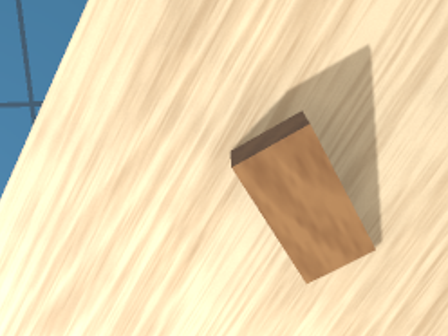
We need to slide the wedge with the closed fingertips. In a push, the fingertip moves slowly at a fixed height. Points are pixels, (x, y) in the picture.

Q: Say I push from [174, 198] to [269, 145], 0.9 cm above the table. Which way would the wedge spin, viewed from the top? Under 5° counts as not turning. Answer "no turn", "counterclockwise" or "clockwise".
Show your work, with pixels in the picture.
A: In the picture, it goes mostly right.
The center of mass is at [296, 189].
The push's line passes above the center of mass.
Pushing right, above the center of mass, turns it clockwise.
Answer: clockwise
